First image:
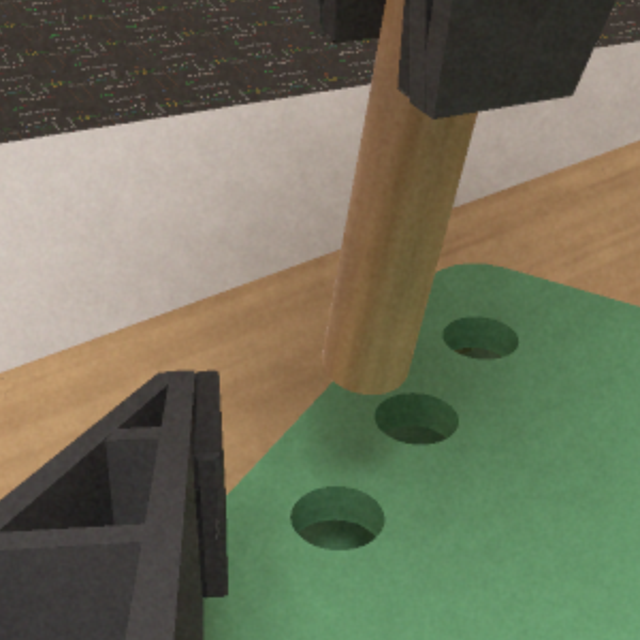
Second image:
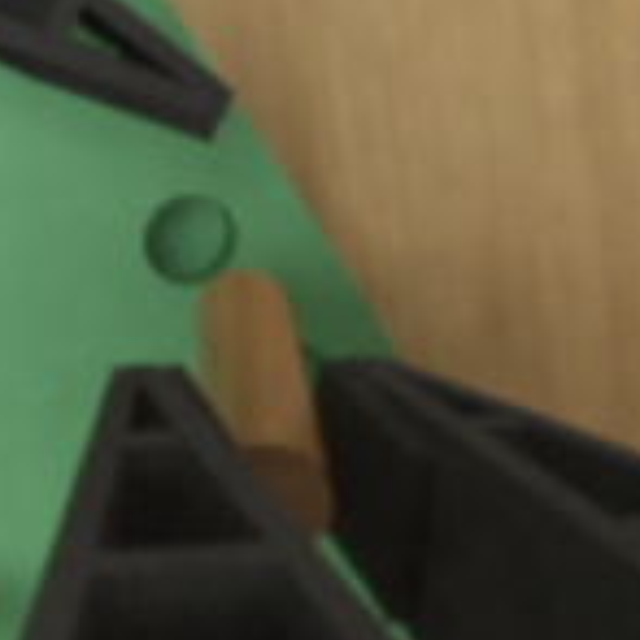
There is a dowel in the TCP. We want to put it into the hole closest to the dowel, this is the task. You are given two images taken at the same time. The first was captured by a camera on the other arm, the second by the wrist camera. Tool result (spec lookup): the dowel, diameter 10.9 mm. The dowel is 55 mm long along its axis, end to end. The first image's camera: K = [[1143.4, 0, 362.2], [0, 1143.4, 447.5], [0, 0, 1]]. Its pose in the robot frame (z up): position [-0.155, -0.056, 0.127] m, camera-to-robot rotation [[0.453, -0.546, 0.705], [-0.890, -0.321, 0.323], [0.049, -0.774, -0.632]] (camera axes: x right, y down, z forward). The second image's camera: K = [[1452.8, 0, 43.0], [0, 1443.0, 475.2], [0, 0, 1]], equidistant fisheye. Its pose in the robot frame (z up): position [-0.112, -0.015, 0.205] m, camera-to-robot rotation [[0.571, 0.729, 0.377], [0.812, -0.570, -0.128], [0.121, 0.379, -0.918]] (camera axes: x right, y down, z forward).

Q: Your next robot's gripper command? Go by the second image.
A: Tilt the dowel's rear end 12 degrees to the right, pivoting on its leading end. Shift the dowel 0.9 mm to the left and 3.3 mm toward the top of the picture. Then slide it straight in.
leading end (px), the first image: [365, 362]
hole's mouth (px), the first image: [337, 517]
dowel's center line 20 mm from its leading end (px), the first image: [393, 236]
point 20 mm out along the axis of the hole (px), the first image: [343, 398]
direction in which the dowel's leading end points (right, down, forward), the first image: [-0.15, 0.64, 0.75]
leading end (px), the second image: [241, 314]
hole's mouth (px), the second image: [190, 240]
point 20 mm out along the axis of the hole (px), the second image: [226, 278]
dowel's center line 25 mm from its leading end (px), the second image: [250, 383]
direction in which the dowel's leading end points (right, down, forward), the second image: [0.09, -0.39, 0.92]
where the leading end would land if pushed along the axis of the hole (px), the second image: [196, 264]
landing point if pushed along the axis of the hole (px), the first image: [356, 506]
